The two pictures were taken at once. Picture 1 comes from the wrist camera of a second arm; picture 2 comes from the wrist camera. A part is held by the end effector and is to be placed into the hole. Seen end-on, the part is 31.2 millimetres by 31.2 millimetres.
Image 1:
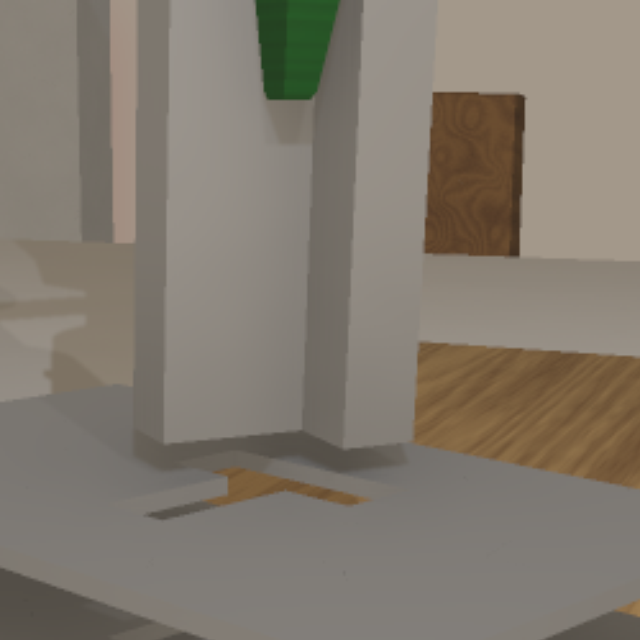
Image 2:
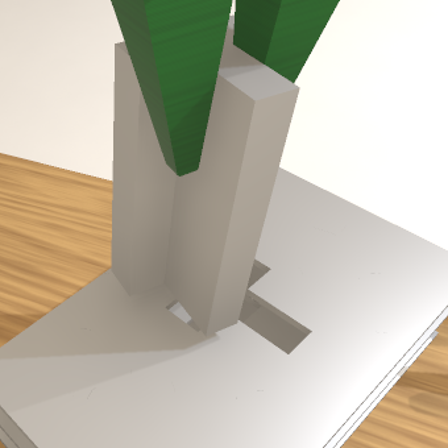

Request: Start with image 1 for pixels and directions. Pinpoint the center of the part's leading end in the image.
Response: [253, 425]

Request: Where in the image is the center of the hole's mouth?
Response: [231, 489]

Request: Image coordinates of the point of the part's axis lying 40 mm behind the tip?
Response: [262, 124]

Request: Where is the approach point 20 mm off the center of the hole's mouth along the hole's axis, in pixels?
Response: [231, 331]

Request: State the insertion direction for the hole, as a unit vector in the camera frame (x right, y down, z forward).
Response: [-0.02, 0.98, 0.22]

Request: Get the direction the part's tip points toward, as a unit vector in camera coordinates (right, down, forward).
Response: [-0.05, 0.97, 0.25]

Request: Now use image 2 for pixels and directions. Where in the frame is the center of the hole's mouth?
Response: [249, 308]

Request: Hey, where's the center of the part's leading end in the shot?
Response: [188, 289]

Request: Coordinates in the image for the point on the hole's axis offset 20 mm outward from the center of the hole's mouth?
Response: [261, 257]

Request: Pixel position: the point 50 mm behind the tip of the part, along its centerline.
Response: [213, 130]

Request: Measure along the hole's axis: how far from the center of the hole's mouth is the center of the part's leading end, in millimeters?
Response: 4.8 mm

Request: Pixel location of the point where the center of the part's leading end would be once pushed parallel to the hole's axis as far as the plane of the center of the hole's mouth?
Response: [187, 300]

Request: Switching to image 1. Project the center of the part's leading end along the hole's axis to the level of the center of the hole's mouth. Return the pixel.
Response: [253, 459]

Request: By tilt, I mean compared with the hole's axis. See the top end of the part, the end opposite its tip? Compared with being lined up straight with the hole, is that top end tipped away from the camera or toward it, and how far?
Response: Toward the camera, 2 degrees.

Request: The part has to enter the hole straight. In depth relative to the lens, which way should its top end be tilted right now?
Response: Away from the lens

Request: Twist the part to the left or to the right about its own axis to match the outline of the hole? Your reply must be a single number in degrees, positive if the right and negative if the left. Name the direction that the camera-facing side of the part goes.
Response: 16

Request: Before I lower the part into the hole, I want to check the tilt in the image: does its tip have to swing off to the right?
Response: Yes

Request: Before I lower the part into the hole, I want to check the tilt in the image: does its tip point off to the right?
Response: No

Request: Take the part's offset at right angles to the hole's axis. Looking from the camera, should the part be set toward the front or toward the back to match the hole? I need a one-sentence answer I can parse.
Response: It should be set toward the front.

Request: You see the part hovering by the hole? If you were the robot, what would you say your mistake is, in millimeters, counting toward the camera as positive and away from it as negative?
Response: -16.4 mm

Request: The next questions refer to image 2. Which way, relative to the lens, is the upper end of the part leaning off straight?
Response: Away from the lens

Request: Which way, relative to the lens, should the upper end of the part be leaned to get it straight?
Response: Toward the lens
